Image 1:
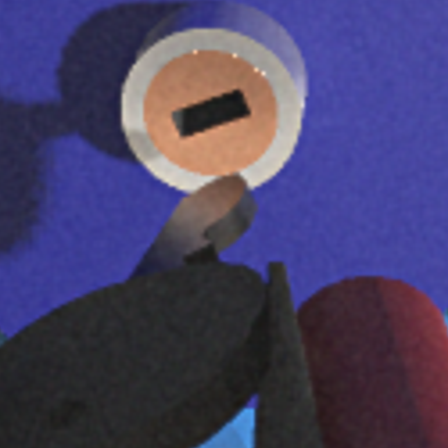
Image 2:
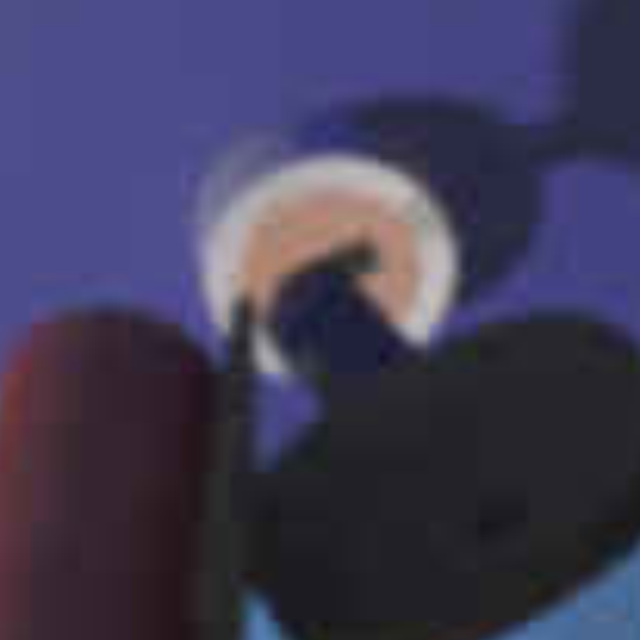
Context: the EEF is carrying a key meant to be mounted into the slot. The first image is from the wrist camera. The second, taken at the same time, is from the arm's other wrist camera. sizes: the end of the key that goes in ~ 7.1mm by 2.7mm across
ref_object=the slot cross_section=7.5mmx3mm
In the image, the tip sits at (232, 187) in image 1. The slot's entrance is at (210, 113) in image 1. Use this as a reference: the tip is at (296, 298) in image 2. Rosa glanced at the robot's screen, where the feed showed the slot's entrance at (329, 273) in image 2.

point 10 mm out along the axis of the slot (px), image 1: (198, 153)
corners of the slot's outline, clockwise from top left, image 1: (169, 112), (240, 87), (252, 114), (181, 139)
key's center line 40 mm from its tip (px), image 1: (72, 437)
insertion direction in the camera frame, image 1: [0.11, -0.56, 0.82]
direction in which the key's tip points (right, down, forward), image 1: [0.30, -0.60, 0.74]
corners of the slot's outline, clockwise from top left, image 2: (272, 279), (368, 232), (386, 266), (291, 312)
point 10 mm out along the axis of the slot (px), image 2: (345, 336)
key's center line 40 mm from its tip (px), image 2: (507, 543)
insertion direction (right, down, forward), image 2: [-0.12, -0.43, 0.89]
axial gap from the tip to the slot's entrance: 10.1 mm
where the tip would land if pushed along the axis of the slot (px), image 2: (282, 235)
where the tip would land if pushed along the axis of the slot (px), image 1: (242, 145)
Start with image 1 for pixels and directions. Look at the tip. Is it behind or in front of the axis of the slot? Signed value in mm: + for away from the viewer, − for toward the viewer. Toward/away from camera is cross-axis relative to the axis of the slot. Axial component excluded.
2.4
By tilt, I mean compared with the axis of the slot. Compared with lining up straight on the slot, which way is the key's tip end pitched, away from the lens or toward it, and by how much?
Toward the lens, 7°
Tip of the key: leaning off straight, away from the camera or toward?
Toward
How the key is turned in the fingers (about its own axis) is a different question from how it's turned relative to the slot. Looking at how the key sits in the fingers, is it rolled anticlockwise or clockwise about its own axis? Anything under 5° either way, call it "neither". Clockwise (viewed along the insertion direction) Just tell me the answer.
anticlockwise
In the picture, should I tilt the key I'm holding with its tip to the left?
Yes
